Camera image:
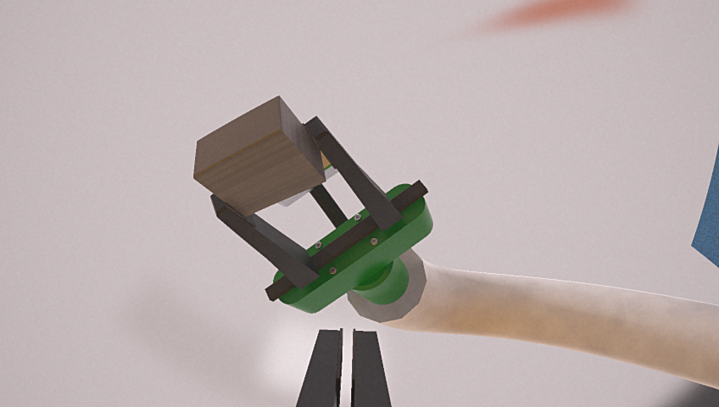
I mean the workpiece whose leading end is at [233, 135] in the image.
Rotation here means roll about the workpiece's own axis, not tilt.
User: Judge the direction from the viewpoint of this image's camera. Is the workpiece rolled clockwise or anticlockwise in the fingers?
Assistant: clockwise
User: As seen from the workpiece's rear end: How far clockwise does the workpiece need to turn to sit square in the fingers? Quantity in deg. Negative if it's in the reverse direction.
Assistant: 17
